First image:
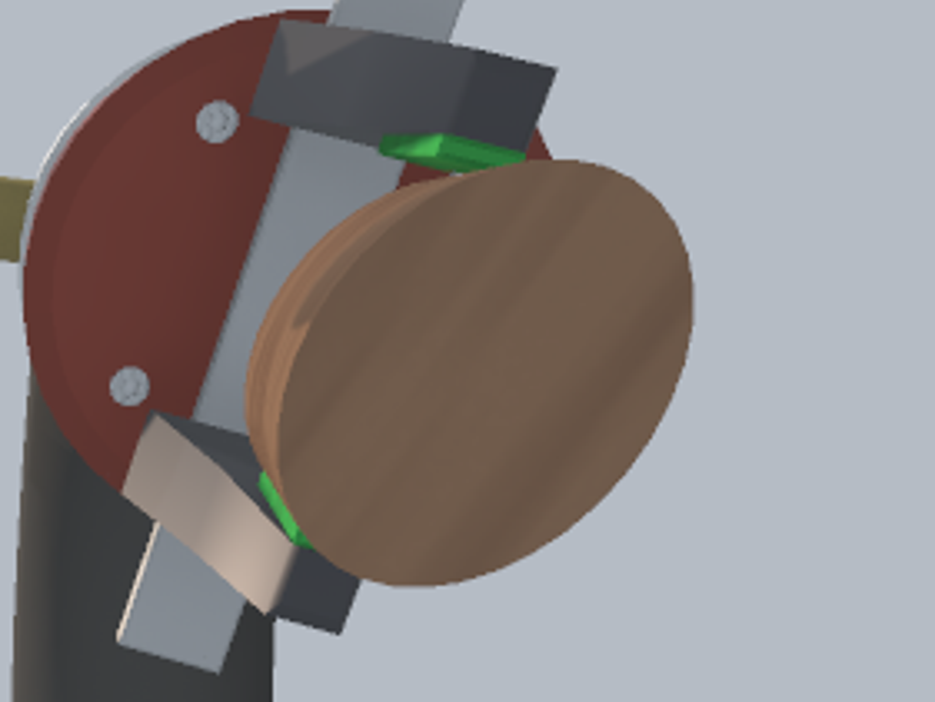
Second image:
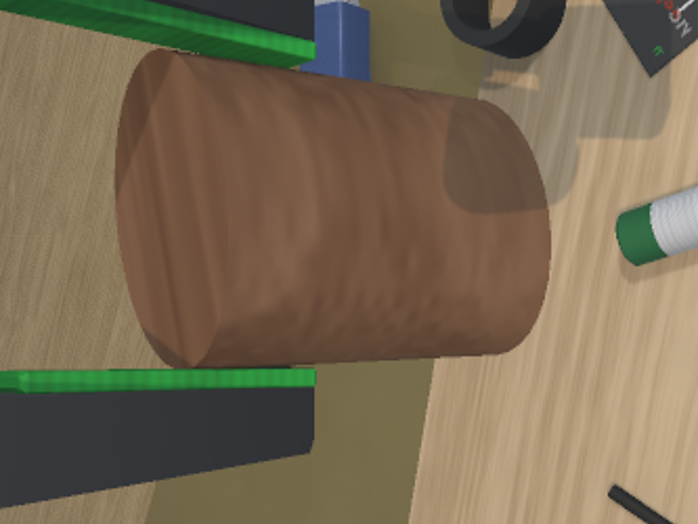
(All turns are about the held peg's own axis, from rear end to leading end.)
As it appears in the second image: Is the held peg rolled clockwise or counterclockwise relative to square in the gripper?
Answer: Counterclockwise
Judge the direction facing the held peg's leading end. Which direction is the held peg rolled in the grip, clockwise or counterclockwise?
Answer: Clockwise
